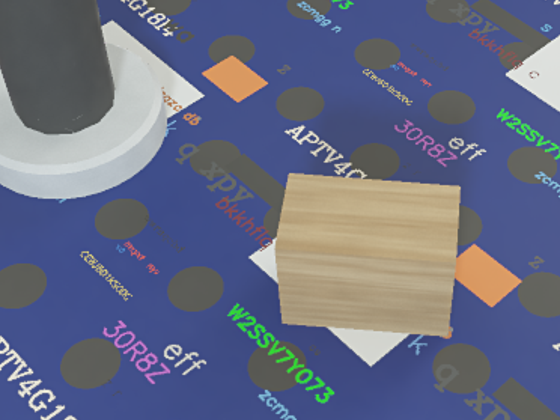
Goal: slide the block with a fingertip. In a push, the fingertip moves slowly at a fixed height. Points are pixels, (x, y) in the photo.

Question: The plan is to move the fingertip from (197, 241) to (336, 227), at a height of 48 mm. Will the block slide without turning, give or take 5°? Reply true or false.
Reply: true
